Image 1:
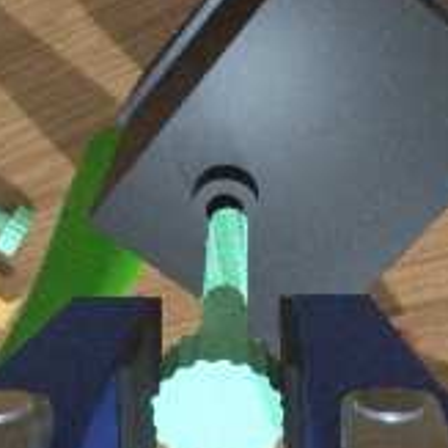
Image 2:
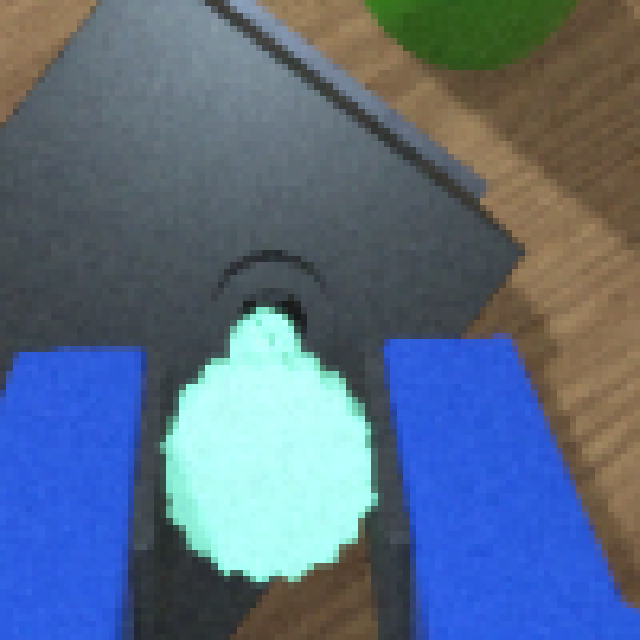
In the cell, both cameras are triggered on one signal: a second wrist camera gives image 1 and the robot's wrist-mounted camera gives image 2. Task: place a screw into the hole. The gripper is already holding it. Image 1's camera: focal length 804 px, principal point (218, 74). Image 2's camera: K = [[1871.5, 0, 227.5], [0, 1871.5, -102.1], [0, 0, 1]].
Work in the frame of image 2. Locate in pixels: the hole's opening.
(272, 321)
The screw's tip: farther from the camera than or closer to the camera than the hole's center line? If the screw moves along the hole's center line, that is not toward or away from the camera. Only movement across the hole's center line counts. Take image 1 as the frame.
Closer
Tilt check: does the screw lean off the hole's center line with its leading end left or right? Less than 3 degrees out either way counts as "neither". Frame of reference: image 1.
neither
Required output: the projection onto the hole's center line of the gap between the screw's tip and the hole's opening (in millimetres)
6.0 mm
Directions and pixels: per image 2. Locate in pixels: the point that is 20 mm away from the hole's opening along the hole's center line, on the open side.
(275, 366)
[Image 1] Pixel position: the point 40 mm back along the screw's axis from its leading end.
(219, 396)
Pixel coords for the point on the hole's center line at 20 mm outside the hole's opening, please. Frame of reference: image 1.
(220, 275)
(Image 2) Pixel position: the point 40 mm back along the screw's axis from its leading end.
(268, 459)
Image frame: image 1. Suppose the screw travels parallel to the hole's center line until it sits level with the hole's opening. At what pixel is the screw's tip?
(229, 206)
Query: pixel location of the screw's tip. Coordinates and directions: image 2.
(264, 343)
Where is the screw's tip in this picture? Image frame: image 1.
(228, 223)
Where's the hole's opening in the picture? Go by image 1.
(224, 210)
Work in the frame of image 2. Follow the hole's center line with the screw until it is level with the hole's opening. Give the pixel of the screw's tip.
(264, 330)
